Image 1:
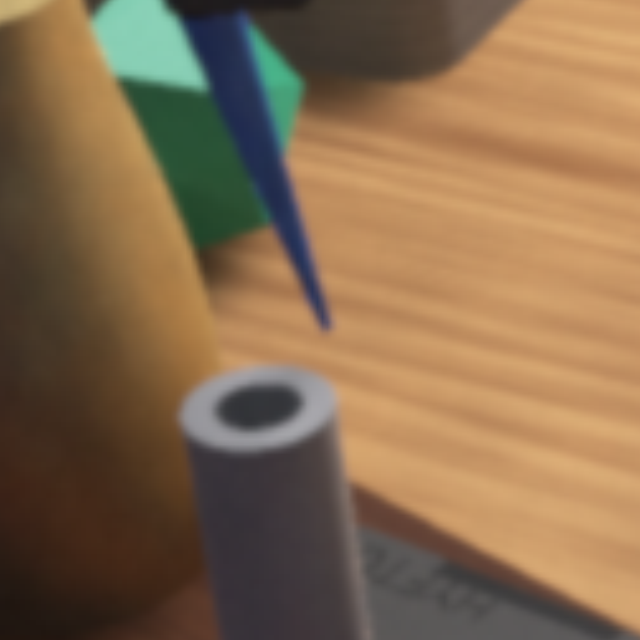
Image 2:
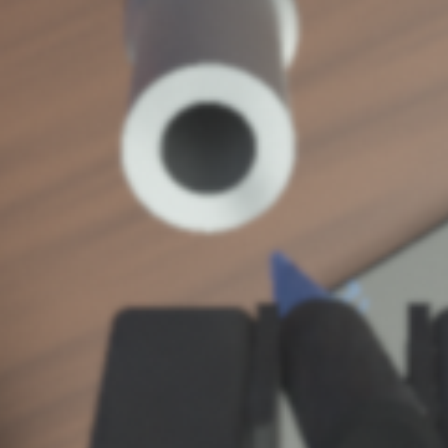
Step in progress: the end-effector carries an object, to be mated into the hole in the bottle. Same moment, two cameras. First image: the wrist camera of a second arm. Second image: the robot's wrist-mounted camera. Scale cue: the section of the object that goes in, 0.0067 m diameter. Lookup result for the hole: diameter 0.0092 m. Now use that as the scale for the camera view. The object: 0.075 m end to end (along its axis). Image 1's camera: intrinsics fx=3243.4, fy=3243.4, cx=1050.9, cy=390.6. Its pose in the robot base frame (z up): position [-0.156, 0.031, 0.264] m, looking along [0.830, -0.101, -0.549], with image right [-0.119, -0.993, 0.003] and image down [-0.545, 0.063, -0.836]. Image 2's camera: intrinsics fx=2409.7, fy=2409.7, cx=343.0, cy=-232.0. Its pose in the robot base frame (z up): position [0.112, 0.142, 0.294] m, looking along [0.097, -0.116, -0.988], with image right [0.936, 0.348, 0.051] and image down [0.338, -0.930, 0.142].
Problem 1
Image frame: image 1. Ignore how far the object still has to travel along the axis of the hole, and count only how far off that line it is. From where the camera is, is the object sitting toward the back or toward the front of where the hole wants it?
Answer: back

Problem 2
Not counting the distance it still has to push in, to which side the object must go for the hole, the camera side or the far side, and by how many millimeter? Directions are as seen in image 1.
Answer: To the camera side, 8.1 mm.

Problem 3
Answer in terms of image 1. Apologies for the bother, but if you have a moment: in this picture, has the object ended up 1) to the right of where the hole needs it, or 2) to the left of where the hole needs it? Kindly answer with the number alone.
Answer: 1

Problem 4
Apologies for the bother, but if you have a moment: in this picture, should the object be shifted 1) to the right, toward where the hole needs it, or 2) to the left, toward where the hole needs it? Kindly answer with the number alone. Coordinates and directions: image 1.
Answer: 2

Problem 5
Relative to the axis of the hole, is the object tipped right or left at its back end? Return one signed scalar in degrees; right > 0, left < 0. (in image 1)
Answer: -10.5

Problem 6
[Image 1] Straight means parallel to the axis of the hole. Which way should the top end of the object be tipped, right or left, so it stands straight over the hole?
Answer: It should be tipped right.
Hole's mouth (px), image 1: (259, 406)
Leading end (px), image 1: (327, 328)
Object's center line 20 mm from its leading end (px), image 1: (267, 168)
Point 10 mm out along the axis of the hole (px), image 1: (246, 325)
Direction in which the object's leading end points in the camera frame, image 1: [0.18, 0.81, 0.56]
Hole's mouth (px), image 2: (208, 148)
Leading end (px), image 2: (276, 258)
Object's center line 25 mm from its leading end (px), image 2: (303, 310)
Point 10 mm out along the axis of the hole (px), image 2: (207, 182)
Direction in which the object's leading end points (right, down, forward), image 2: [-0.11, 0.03, 0.99]
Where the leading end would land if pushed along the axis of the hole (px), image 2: (276, 245)
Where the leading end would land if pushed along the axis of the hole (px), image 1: (330, 355)

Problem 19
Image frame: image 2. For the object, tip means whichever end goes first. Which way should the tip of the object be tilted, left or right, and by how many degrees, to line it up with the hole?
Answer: Right, 3.9 degrees
